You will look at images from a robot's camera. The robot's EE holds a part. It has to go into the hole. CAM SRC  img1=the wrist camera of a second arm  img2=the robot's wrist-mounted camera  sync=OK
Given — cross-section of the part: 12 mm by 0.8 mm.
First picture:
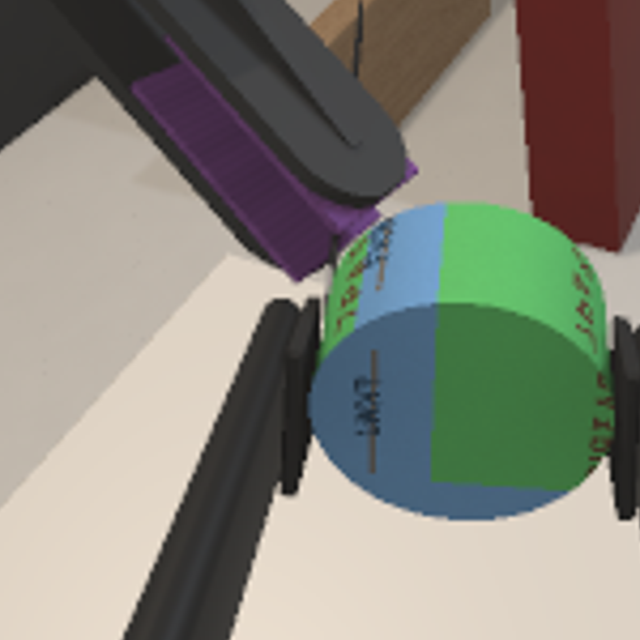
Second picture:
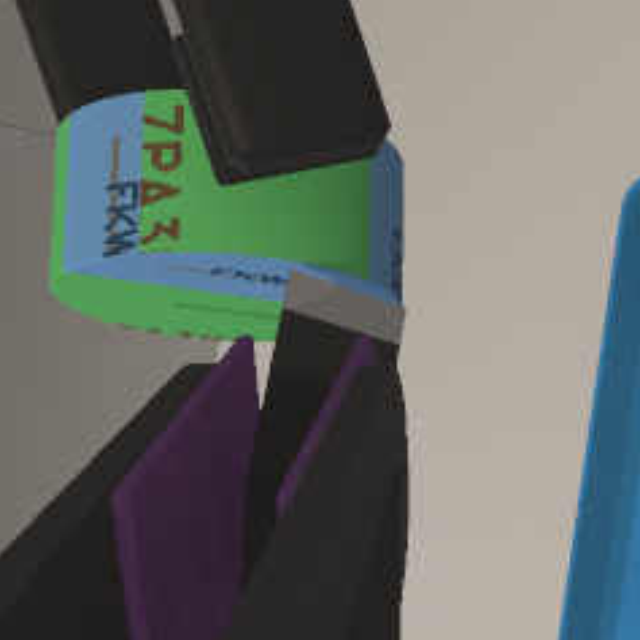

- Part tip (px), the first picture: [327, 319]
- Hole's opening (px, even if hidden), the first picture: [496, 321]
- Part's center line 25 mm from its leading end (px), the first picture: [344, 166]
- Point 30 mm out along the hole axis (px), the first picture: [500, 165]
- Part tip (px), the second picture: [349, 290]
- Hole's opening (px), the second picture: [237, 313]
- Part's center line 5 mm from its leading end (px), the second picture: [340, 337]
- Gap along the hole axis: 2.1 mm
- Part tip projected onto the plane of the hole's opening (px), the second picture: [349, 268]
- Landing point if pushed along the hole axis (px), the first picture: [324, 332]

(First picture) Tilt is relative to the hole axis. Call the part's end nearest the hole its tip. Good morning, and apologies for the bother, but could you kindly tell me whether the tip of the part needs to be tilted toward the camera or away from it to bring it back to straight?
Toward

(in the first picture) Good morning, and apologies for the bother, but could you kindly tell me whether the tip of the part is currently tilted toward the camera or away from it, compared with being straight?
Away

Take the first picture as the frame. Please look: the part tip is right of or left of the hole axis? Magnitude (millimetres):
22.6 mm left

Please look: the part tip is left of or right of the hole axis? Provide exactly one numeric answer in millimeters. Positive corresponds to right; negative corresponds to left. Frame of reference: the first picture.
-22.6

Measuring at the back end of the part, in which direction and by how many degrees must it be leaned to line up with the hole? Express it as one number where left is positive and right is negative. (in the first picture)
-3°

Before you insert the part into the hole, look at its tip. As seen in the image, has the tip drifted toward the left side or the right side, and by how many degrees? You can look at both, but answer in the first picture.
The right side, 3 degrees

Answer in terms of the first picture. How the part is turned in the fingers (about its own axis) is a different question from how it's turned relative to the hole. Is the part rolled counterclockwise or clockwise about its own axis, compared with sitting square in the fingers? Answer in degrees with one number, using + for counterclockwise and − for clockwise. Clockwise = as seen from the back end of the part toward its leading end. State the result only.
-30

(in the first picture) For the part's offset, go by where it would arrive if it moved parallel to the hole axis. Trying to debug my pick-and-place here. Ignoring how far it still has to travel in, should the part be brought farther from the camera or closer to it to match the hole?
Closer

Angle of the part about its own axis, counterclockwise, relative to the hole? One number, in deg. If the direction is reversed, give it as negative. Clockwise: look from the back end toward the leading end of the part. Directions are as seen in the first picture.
2
